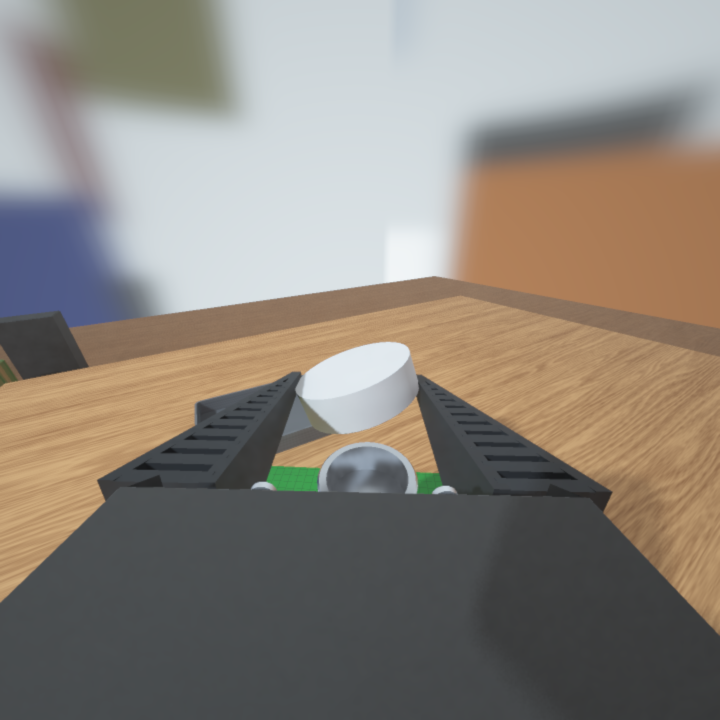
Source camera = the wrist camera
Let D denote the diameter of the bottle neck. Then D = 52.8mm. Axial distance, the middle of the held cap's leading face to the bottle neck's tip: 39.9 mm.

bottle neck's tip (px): (367, 475)
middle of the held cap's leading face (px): (362, 398)
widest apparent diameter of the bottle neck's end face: 97 px
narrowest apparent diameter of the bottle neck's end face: 77 px
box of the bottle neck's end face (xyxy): [319, 442, 415, 519]
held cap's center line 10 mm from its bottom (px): (356, 380)
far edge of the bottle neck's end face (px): (366, 442)
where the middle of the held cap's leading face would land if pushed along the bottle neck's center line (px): (363, 456)
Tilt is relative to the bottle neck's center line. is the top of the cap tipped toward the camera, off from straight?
no
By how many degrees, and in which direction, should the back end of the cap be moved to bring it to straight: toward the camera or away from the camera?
5.2°, toward the camera
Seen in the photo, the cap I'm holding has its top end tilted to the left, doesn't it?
Yes
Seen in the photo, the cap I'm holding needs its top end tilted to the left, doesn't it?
No
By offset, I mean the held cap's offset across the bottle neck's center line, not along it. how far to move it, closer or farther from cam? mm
closer, 13.2 mm
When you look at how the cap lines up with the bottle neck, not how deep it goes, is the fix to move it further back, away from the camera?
No
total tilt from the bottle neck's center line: 18.1 degrees
